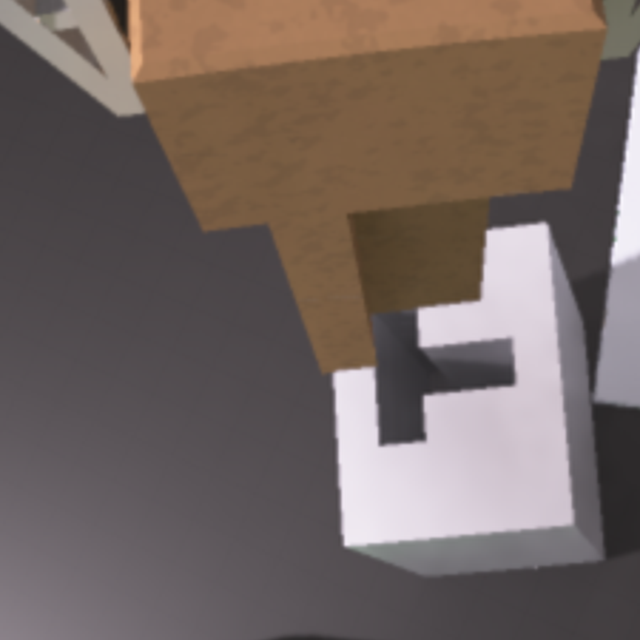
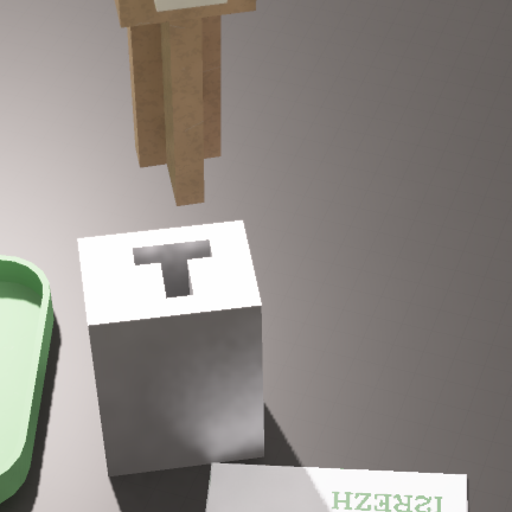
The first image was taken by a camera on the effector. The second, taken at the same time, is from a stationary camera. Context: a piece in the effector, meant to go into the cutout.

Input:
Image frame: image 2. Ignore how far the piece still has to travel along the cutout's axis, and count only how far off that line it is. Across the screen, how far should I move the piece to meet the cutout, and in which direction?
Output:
4.5 mm to the left
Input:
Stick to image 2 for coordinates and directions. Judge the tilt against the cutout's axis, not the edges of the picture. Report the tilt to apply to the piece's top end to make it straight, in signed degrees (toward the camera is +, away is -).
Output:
-10°
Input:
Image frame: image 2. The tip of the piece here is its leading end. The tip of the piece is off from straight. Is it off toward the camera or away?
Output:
away
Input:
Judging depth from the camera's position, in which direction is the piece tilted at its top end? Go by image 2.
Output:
Toward the camera's position
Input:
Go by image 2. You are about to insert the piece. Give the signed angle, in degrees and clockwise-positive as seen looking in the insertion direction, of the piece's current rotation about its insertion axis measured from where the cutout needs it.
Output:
-3°
